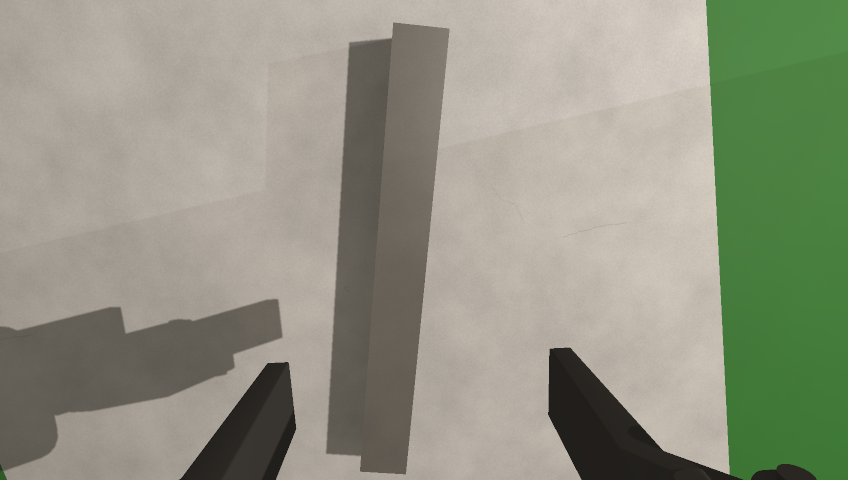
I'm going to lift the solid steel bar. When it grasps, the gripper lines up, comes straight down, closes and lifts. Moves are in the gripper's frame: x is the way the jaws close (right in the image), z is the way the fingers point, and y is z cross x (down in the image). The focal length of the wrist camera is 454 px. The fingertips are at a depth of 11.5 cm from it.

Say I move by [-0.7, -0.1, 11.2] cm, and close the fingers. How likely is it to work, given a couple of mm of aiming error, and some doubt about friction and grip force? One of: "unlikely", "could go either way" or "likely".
likely

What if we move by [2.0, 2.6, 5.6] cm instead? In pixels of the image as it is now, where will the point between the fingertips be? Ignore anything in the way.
[473, 371]

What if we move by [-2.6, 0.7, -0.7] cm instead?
[313, 436]

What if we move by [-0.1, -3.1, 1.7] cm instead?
[410, 254]

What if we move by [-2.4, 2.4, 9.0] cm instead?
[365, 335]

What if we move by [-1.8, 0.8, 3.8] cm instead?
[367, 353]

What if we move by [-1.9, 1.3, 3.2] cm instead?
[361, 378]

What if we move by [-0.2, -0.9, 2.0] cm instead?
[413, 325]
